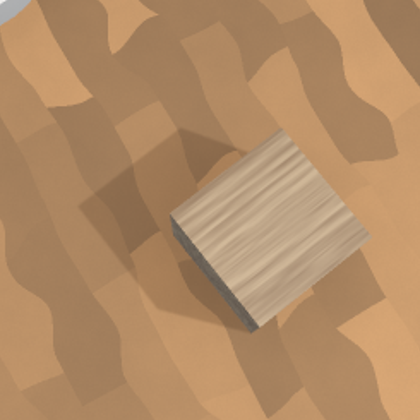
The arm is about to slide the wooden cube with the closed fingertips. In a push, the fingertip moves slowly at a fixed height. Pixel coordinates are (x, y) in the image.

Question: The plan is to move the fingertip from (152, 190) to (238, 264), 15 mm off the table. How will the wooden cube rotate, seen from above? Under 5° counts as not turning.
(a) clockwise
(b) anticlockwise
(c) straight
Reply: b
